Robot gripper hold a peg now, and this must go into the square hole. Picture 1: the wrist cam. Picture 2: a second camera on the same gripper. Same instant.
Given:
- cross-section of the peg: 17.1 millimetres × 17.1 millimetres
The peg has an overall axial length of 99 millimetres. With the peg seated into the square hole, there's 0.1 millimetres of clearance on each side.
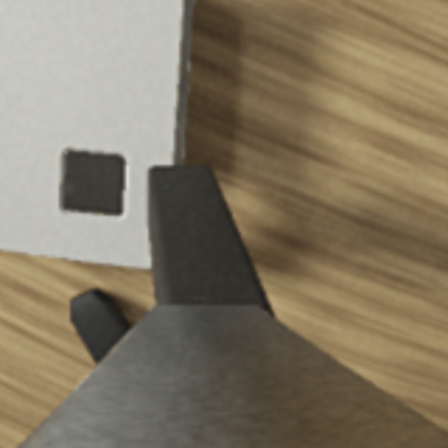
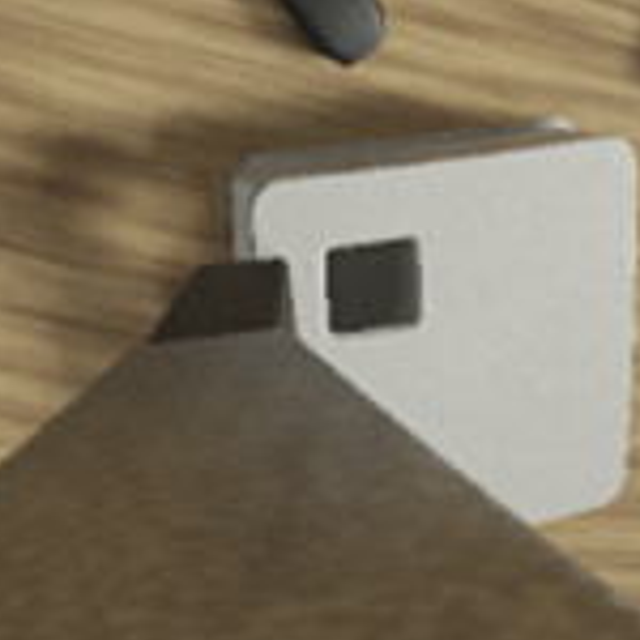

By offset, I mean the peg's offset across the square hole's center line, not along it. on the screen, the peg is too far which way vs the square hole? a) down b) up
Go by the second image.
a
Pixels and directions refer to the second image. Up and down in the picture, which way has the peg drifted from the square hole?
Down
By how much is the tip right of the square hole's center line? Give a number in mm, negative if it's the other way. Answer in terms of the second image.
-23.8
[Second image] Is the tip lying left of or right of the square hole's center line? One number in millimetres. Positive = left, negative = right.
23.8
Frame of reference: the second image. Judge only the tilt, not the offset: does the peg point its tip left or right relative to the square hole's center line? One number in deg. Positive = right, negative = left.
12
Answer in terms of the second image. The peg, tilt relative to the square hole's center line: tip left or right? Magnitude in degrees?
right, 12°
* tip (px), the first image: x=179, y=196
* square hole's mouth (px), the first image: x=93, y=184
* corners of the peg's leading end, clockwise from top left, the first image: x=146, y=165, x=213, y=164, x=211, y=225, x=147, y=227
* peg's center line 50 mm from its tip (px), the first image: x=202, y=287
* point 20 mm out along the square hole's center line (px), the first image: x=73, y=199
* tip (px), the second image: x=245, y=308
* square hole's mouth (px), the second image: x=372, y=288
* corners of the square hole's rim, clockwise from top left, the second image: x=323, y=249, x=415, y=237, x=418, y=324, x=328, y=338
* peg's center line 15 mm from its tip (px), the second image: x=239, y=326
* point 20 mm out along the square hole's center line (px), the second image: x=405, y=323
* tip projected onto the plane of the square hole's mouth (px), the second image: x=243, y=302
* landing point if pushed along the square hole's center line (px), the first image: x=181, y=194
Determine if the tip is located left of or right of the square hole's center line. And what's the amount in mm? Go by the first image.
right, 23.7 mm
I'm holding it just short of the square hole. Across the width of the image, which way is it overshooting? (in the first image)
To the right.
